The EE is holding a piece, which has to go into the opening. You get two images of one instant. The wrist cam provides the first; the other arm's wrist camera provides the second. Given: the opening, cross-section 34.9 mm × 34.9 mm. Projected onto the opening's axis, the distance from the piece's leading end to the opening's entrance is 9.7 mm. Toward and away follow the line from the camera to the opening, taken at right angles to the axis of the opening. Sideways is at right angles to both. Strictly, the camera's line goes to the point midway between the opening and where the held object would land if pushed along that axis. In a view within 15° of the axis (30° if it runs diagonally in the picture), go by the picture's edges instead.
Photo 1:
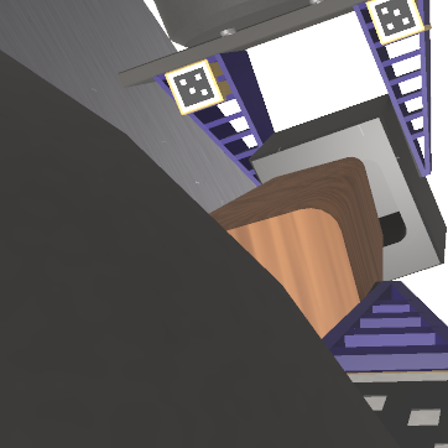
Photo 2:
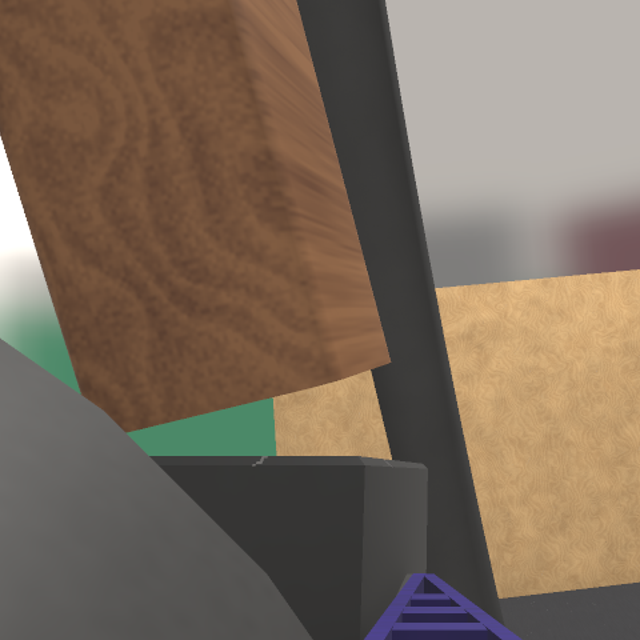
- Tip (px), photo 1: (324, 214)
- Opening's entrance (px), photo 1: (349, 212)
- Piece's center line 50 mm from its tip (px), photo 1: (306, 246)
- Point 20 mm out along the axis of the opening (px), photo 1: (337, 240)
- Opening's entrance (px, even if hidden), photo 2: (246, 460)
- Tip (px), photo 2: (262, 395)
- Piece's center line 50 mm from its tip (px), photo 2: (168, 62)
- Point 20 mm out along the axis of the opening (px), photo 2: (253, 338)
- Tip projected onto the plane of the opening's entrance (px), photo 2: (259, 460)
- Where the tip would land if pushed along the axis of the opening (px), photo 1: (331, 202)

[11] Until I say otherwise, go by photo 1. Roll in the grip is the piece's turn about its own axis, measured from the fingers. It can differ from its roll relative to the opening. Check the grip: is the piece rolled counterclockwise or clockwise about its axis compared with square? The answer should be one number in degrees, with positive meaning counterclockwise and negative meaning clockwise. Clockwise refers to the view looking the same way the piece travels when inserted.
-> 14

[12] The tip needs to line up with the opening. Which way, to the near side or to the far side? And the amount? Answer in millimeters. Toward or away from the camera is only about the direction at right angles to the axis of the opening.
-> Far side, 1.2 mm

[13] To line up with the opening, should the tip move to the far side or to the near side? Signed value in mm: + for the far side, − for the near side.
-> 1.2

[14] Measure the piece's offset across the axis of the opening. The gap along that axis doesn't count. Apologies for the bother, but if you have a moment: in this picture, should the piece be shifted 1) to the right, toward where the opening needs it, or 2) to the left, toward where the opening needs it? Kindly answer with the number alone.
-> 1

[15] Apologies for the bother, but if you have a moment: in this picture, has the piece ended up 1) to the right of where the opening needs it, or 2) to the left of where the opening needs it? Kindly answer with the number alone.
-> 2

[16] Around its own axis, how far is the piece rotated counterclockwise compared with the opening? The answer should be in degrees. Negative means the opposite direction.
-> -6

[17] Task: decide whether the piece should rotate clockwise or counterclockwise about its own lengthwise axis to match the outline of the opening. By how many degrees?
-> Counterclockwise, 6°

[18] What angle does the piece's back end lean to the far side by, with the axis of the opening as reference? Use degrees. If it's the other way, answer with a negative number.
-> -19

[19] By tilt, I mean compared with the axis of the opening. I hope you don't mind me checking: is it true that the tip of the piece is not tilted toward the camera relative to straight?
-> Yes
